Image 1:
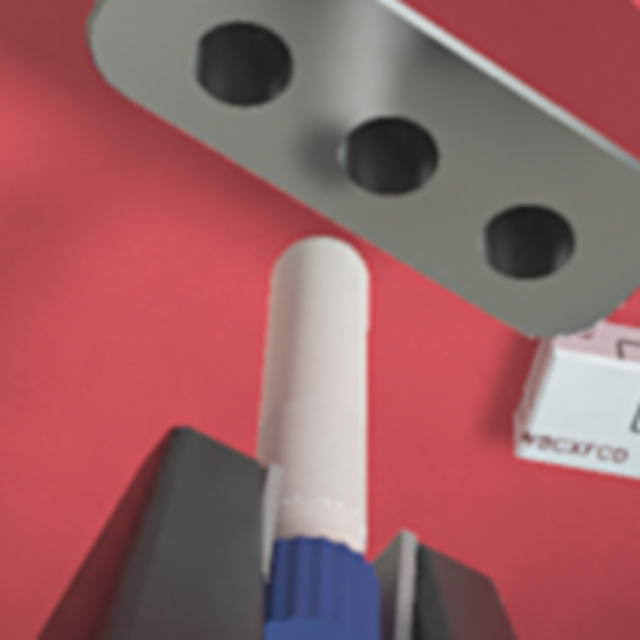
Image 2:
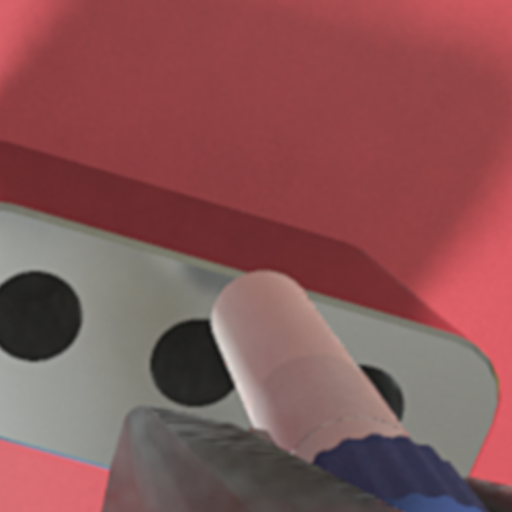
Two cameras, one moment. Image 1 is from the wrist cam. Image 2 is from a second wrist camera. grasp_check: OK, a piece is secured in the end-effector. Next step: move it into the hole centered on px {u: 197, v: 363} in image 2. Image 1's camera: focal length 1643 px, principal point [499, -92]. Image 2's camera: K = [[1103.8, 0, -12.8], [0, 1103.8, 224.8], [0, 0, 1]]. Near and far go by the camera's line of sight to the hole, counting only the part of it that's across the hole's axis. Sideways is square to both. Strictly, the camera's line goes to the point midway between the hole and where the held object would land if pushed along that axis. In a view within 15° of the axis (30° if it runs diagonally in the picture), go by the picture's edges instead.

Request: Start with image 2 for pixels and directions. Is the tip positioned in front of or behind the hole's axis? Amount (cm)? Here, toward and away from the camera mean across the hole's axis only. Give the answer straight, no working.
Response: 0.5 cm in front
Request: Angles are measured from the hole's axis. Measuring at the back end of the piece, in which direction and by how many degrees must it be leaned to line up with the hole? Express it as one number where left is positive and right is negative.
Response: -2°
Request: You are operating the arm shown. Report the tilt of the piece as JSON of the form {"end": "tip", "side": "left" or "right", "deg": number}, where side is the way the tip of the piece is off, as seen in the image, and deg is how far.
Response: {"end": "tip", "side": "right", "deg": 2}
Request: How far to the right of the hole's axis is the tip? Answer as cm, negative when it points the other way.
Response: 0.7
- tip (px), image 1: [320, 271]
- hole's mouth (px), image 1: [390, 156]
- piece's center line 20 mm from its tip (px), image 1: [312, 442]
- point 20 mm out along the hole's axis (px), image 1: [380, 304]
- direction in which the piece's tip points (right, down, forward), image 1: [-0.07, -0.46, 0.89]
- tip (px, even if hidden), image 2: [258, 313]
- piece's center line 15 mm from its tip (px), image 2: [298, 384]
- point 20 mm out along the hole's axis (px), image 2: [244, 460]
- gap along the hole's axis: 0.8 cm
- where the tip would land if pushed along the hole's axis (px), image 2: [237, 283]
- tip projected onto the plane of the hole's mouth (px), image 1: [326, 211]
